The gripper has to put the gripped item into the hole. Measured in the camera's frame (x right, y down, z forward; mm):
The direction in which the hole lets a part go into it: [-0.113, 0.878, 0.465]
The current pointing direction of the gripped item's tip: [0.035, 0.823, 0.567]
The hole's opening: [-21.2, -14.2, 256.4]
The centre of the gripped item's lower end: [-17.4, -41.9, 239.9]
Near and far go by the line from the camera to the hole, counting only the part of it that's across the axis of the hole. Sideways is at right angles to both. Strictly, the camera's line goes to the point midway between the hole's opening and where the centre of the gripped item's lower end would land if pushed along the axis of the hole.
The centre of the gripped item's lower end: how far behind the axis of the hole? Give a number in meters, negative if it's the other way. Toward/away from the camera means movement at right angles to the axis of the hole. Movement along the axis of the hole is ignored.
-0.002
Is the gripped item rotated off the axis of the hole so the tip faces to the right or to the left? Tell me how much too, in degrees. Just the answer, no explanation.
Right, 8.7°
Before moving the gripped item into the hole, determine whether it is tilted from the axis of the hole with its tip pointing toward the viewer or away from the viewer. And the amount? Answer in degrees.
Away, 6.4°
